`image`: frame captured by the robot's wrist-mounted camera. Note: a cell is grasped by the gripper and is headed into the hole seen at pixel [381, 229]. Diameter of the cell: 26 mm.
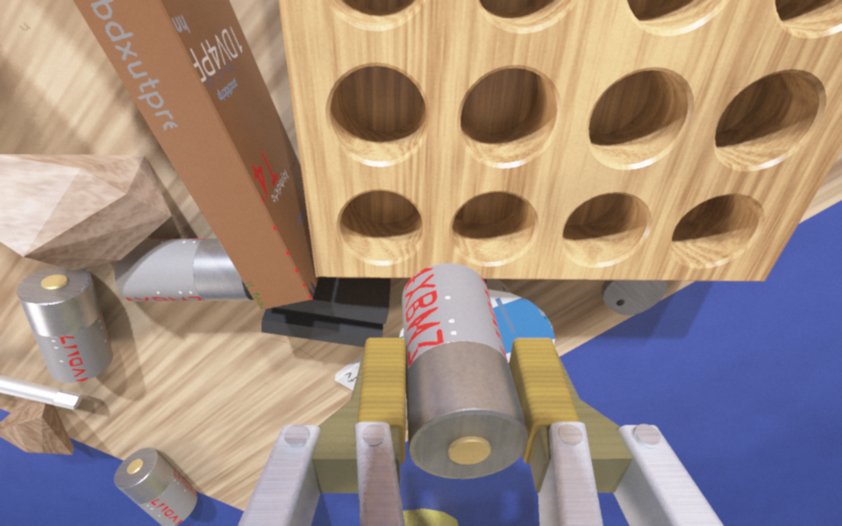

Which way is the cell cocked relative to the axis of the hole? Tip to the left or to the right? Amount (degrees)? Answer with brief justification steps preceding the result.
Tip at (444, 297)
50 mm back along its center line: (468, 447)
If it were straight, that would be at (458, 448)
The difference has a component of 10.0 px to the right
At about 4.65 px/mm, that's 10.0 / 4.65 = 2.2 mm
Its back end leans asin(2.2 / 50) = 3° that way, so its tip points to the left
Answer: 3 degrees left
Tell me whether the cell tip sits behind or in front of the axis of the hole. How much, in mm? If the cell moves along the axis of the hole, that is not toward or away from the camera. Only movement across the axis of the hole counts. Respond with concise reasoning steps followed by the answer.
Tip at (444, 297), hole at (381, 229)
Gap along the axis ≈ 22.4 mm
Pushed straight in, it lands at (441, 254)
Its miss has a component of 25.4 px away from the viewer
Scale that way ≈ 2.48 px/mm
Offset = 25.4 / 2.48 = 10.2 mm
Answer: 10.2 mm behind
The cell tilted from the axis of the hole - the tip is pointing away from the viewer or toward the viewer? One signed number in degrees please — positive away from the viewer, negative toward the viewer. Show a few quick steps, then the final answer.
Tip at (444, 297)
50 mm back along its center line: (468, 447)
If it were straight, that would be at (458, 448)
The difference has a component of 0.7 px toward the viewer
At about 2.68 px/mm, that's 0.7 / 2.68 = 0.3 mm
Its back end leans asin(0.3 / 50) = 0° that way
Answer: 0
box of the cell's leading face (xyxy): [402, 262, 487, 328]
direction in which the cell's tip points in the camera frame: [-0.05, -0.58, 0.81]
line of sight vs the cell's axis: 41 degrees
